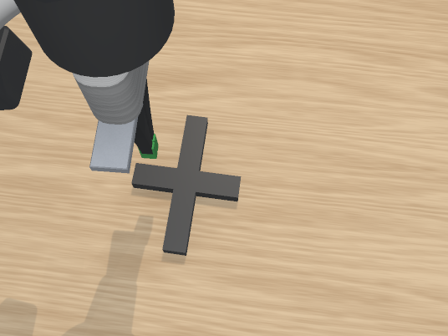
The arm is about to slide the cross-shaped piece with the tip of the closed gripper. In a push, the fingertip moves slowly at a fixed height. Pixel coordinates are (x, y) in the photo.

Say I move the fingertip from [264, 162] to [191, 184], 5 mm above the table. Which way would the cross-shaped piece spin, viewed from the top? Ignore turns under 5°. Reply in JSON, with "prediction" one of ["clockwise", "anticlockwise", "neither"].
{"prediction": "clockwise"}
